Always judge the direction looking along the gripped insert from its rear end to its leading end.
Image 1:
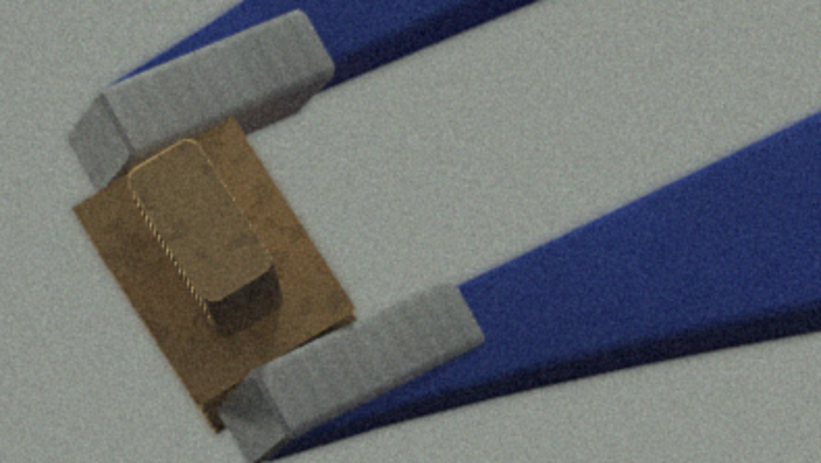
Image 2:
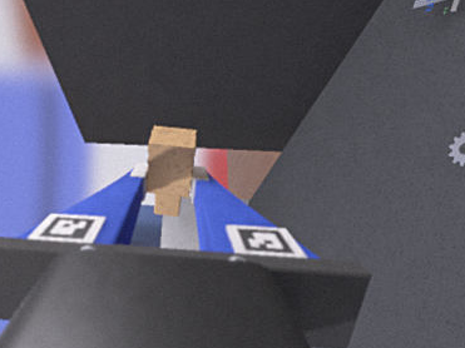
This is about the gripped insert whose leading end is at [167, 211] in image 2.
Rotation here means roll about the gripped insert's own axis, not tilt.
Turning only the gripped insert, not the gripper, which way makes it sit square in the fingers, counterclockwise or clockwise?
Counterclockwise
